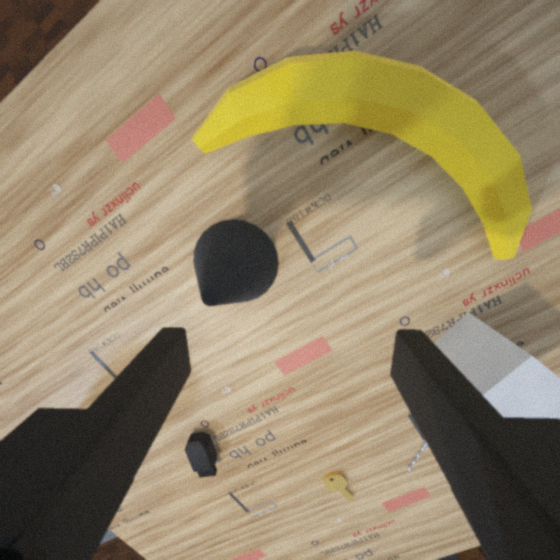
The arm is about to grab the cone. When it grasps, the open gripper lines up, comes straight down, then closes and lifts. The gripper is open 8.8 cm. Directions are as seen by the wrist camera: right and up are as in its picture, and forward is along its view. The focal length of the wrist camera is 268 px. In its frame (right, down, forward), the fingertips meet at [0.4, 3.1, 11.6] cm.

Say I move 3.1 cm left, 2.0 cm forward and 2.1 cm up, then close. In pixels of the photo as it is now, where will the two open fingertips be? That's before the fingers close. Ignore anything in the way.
[140, 300] and [313, 301]

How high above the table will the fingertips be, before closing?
5.1 cm

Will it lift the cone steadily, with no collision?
Yes.

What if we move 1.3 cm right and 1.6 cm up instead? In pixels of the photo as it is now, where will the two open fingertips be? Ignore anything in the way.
[217, 315] and [422, 316]

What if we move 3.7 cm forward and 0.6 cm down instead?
[211, 345] and [364, 346]
